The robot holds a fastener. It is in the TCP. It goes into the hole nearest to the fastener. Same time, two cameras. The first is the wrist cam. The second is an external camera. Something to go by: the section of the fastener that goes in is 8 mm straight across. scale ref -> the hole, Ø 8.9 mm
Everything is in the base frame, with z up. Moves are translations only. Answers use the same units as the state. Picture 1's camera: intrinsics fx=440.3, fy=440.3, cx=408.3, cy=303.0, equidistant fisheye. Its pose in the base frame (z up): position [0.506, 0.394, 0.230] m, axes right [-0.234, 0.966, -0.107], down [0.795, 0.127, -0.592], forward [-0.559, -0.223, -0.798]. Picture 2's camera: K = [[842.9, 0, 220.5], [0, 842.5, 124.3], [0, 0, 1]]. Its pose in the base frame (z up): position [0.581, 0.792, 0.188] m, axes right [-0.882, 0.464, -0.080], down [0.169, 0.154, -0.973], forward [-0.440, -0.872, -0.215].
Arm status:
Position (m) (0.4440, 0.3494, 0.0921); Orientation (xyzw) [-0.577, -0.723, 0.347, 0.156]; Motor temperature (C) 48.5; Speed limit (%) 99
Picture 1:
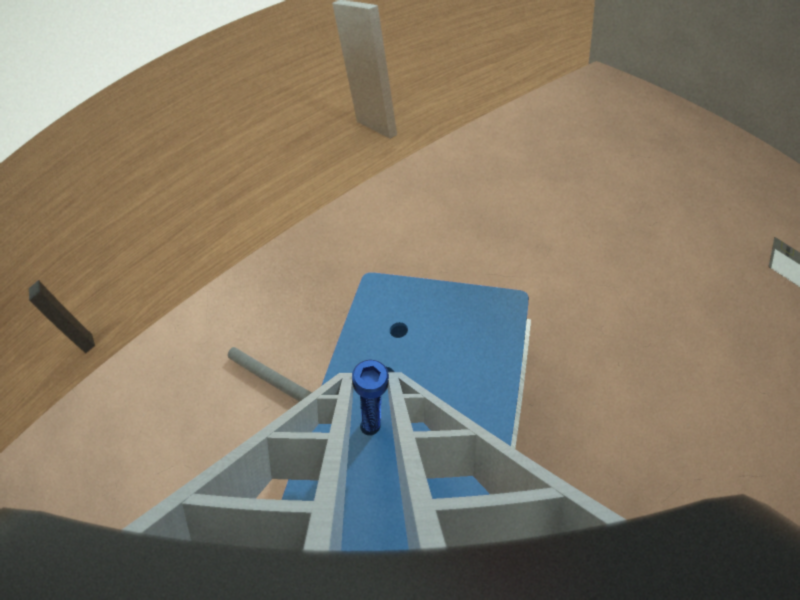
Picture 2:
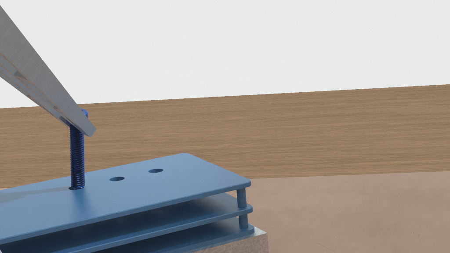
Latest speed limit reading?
99%
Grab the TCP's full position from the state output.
(0.4440, 0.3494, 0.0921)
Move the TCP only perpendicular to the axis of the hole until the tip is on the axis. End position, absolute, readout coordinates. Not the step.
(0.4449, 0.3491, 0.0921)
